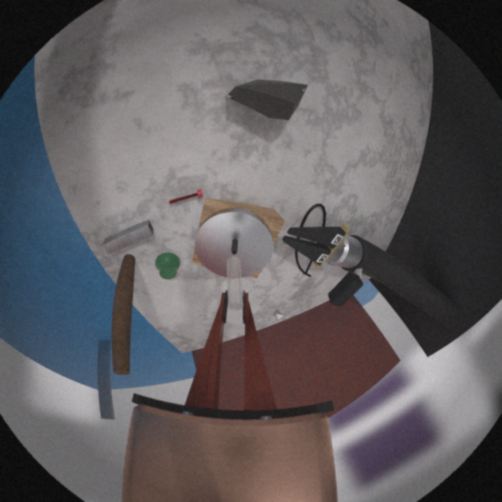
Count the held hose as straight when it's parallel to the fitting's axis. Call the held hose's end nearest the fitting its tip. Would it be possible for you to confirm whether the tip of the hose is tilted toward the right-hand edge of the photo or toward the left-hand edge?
It is tilted toward the left-hand edge.
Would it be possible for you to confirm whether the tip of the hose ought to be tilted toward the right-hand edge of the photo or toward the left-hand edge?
It ought to be tilted toward the right-hand edge.
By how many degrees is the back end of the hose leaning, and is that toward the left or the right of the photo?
4°, toward the right.
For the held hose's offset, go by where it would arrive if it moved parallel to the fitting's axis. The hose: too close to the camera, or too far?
Too close
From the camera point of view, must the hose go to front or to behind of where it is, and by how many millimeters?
To behind, 9.0 mm
